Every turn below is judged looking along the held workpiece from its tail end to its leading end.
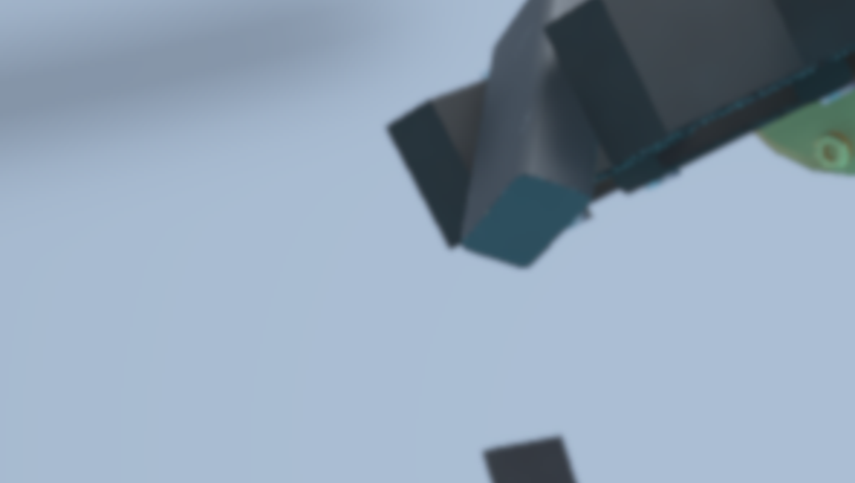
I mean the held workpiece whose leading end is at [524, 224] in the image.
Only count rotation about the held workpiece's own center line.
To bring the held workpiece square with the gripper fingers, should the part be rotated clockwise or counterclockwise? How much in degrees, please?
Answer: Counterclockwise, 17°
